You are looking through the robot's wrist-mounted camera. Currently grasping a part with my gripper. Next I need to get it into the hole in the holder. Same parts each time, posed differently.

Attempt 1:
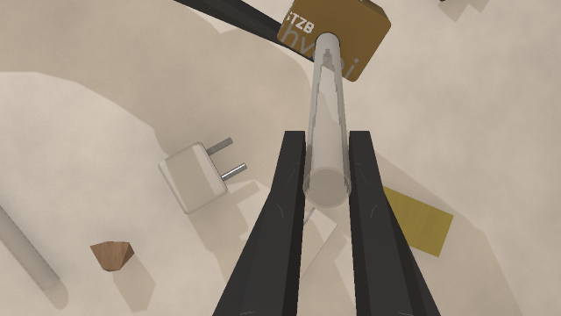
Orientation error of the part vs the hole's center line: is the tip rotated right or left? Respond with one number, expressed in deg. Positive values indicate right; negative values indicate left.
0
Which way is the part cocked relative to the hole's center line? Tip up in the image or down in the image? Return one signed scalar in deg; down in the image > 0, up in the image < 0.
0
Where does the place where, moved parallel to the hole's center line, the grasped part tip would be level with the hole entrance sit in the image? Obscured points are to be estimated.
x=327, y=44

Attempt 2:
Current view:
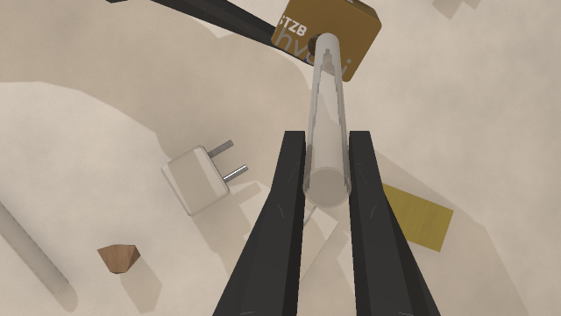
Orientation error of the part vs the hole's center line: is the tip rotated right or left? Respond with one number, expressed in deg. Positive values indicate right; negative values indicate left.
0
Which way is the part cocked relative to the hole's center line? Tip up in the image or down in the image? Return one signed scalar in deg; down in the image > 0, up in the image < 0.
0
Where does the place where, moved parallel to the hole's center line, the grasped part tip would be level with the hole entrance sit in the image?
x=327, y=41
